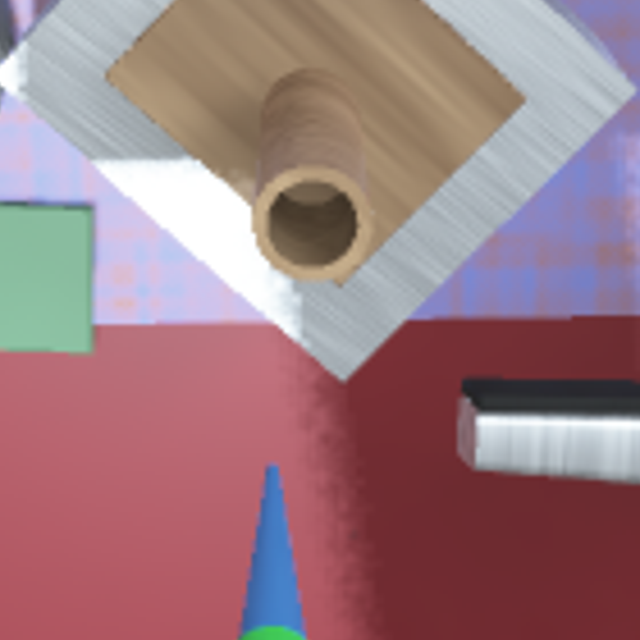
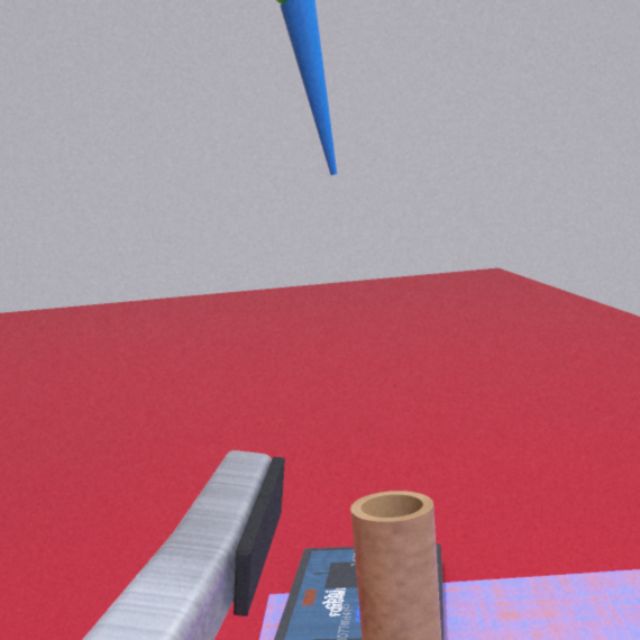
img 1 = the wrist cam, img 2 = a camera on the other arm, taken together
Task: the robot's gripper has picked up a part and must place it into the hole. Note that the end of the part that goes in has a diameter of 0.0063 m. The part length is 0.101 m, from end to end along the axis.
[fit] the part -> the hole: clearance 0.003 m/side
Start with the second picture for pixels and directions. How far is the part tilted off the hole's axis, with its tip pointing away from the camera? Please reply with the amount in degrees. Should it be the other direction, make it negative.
1
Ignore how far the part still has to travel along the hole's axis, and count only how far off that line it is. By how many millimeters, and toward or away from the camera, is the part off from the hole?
4.4 mm away from the camera.
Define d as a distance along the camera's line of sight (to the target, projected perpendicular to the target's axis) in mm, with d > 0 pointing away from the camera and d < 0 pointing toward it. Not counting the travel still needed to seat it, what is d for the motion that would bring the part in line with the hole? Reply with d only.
-4.4
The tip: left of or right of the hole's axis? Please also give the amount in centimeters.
0.61 cm left
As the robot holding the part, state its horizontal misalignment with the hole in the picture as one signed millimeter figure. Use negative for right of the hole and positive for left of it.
+6.1 mm
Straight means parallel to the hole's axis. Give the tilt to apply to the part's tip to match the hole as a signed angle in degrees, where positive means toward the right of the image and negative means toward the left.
-7°
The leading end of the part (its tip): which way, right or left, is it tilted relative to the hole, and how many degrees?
Right, 7°
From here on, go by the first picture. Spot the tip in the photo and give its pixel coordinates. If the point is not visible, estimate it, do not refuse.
(272, 468)
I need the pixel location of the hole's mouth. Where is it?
(312, 224)
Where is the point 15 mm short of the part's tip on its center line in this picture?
(272, 555)
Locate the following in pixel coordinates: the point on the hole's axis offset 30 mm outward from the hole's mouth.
(313, 300)
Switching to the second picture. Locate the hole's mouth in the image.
(391, 505)
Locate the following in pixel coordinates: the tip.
(334, 174)
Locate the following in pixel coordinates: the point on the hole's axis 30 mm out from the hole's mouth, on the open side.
(381, 355)
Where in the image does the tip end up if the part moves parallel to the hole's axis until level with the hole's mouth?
(360, 499)
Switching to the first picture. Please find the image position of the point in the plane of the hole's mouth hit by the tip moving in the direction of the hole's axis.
(280, 268)
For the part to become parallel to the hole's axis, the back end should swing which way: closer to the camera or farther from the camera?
Closer
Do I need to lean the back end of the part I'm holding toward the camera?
Yes.
